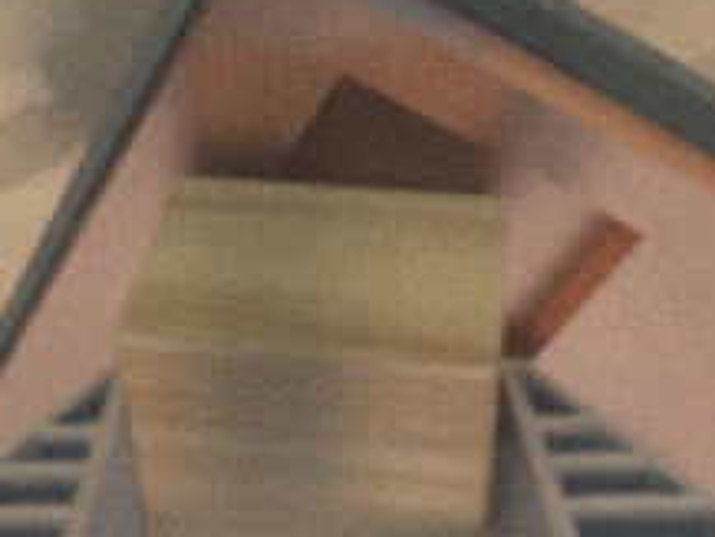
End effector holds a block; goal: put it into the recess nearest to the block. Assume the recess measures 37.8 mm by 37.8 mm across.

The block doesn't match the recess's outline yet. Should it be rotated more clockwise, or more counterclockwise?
It should be rotated more clockwise.

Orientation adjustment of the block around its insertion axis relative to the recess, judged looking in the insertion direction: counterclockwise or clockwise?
clockwise

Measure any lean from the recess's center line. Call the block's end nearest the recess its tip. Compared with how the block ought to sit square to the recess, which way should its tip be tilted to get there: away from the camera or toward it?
Away from the camera

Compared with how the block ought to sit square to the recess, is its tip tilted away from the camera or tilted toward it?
Toward it

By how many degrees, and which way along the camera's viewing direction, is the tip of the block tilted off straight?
3.4° toward the camera

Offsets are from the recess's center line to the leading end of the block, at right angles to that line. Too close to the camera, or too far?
Too far.

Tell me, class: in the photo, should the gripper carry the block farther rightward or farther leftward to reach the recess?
It should carry it farther rightward.

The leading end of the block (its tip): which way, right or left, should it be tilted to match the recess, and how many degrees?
Left, 4.0°
